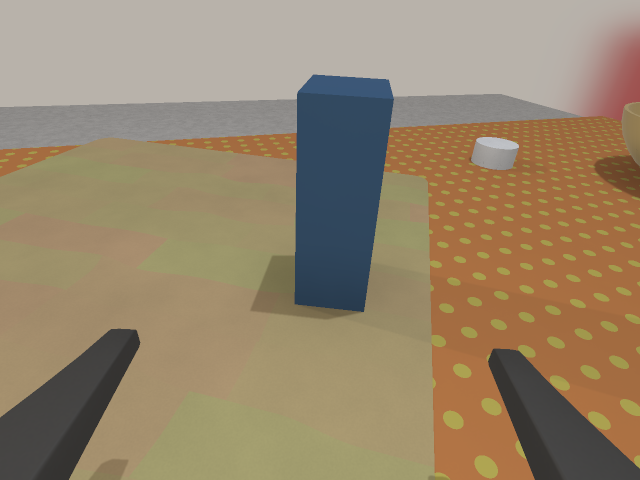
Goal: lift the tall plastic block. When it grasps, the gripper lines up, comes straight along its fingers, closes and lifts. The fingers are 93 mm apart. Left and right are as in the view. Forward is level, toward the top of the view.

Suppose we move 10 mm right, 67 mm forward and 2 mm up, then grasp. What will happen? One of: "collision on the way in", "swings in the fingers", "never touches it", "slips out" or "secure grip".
never touches it

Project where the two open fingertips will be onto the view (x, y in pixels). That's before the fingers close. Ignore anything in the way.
(227, 214) and (452, 226)

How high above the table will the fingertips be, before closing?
52 mm
